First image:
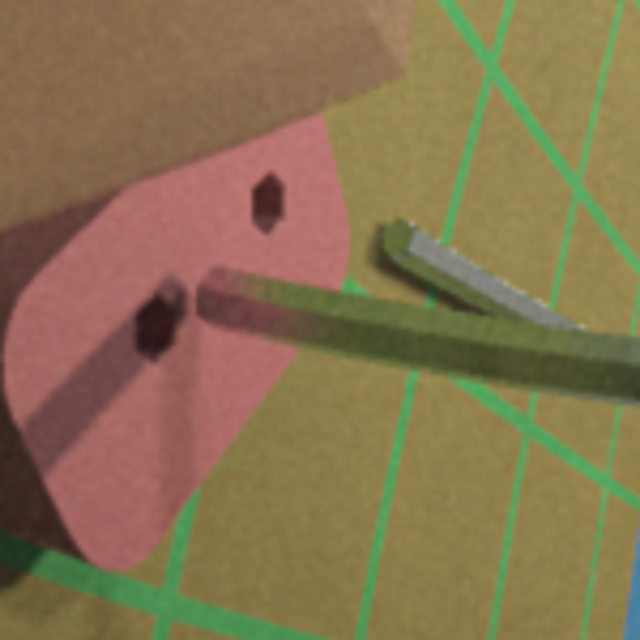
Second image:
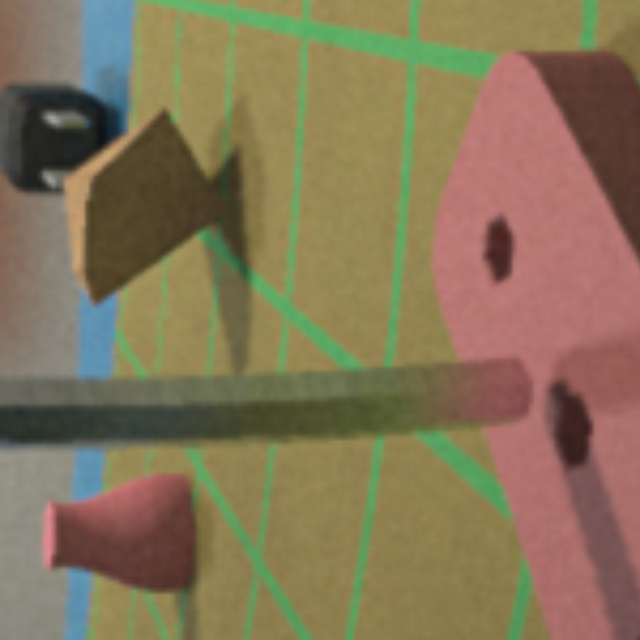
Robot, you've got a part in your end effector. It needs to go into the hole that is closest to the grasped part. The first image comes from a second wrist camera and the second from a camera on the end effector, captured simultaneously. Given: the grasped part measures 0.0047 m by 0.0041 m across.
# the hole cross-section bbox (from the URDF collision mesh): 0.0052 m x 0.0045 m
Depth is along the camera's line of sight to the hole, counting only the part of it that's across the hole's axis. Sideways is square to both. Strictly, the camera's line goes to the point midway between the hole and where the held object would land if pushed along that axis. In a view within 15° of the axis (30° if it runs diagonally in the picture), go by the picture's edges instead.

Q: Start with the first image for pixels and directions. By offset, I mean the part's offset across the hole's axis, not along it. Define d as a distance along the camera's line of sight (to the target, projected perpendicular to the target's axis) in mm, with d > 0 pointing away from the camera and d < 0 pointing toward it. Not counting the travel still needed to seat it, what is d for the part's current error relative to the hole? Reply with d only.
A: 3
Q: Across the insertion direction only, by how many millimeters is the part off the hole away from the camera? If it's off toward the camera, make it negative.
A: +3 mm
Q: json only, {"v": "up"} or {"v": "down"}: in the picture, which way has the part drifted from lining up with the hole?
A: {"v": "up"}
